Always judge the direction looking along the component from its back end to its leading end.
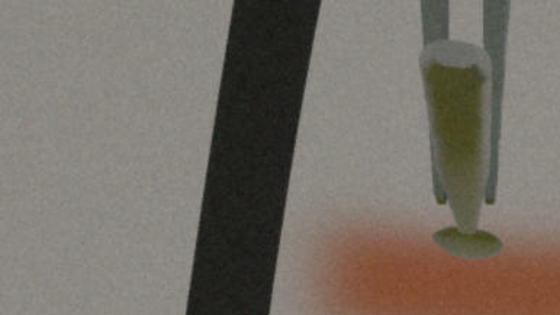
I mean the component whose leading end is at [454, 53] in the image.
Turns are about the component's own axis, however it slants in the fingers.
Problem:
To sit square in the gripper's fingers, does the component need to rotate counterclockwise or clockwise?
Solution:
clockwise
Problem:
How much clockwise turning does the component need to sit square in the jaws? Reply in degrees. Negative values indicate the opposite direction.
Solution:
+5.8
